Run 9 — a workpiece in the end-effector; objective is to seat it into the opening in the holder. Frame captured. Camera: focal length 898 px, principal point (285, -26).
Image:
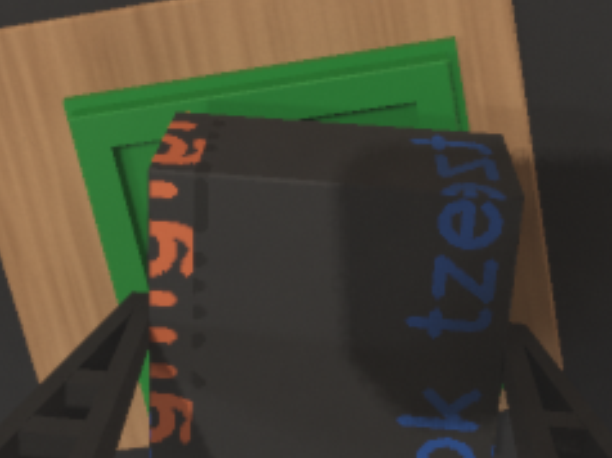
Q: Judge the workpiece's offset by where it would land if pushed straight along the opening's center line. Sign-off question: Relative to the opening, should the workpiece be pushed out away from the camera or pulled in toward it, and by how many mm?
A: Out away from the camera, 4 mm
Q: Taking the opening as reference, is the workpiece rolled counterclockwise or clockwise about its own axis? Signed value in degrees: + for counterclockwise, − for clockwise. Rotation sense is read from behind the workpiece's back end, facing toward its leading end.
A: -13
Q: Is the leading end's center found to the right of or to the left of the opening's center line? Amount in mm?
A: right, 7 mm
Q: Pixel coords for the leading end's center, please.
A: (328, 264)
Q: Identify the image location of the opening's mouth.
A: (289, 261)
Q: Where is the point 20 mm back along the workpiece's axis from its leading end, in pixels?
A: (324, 336)
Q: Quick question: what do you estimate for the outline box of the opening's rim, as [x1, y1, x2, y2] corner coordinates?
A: [111, 101, 462, 403]
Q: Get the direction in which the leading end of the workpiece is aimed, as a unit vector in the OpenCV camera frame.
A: [0.08, -0.26, 0.96]
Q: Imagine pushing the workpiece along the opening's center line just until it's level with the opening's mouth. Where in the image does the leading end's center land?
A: (330, 245)
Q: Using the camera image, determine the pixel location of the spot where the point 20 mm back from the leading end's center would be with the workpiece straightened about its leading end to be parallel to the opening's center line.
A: (324, 336)
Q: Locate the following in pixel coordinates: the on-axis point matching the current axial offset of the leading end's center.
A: (287, 281)
